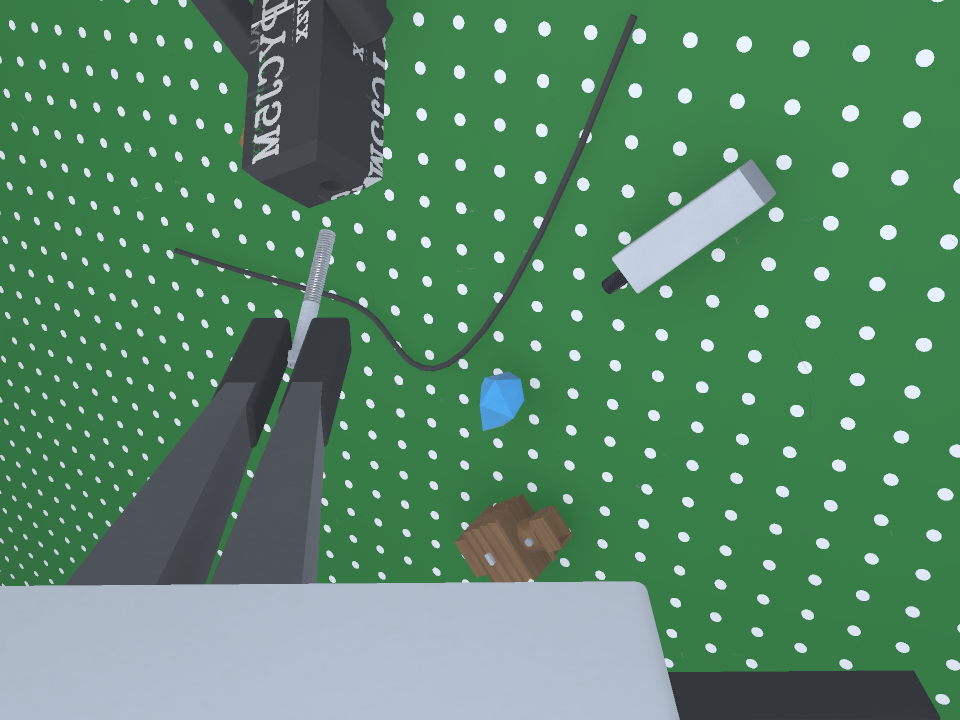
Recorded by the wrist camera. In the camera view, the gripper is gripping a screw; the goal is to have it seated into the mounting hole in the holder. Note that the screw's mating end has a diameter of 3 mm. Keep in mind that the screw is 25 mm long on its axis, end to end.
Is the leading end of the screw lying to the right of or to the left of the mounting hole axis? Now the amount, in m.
0.0005 m left
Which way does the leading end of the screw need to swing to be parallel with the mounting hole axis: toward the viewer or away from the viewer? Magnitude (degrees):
1° toward
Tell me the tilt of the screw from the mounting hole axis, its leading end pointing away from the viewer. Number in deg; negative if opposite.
1
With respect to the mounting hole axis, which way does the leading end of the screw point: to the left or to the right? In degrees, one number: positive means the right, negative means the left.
10
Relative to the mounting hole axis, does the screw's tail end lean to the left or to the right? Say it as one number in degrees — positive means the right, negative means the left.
-10
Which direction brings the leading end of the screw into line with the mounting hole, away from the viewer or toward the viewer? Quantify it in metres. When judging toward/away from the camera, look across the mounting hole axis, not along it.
0.0027 m away
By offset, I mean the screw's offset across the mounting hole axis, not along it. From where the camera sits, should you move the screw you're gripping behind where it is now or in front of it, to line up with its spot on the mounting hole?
Behind
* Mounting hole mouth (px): (332, 187)
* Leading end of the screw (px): (327, 233)
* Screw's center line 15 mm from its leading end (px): (309, 309)
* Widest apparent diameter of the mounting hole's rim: 23 px
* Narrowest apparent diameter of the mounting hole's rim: 11 px
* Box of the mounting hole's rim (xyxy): [320, 181, 343, 192]
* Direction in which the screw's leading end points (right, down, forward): [0.16, -0.93, 0.33]
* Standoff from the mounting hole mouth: 0.0105 m
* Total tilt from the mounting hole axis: 10°
